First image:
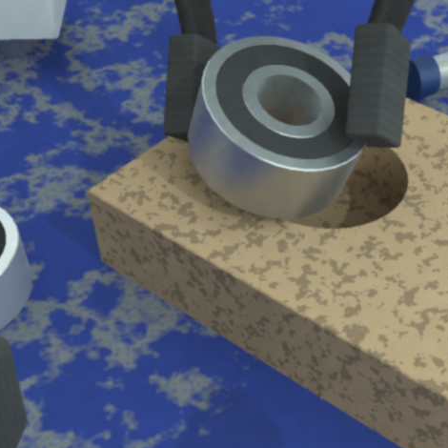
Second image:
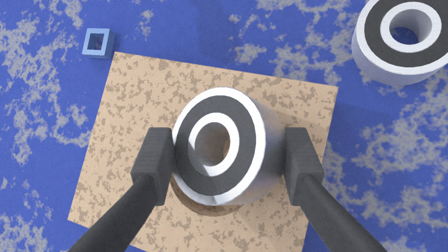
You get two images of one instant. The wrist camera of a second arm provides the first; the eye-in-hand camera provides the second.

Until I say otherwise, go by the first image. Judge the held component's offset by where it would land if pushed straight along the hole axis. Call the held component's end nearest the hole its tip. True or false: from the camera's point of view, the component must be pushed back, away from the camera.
True

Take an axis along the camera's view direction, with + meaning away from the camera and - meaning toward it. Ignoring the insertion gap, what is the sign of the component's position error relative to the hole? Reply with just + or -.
-

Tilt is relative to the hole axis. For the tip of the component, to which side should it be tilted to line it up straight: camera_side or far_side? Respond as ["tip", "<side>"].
["tip", "camera_side"]

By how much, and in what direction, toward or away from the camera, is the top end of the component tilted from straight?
11° toward the camera

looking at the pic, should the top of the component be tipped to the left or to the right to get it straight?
left

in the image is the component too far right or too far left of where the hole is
too far left

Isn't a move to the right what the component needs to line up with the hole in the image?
Yes

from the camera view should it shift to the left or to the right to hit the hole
to the right
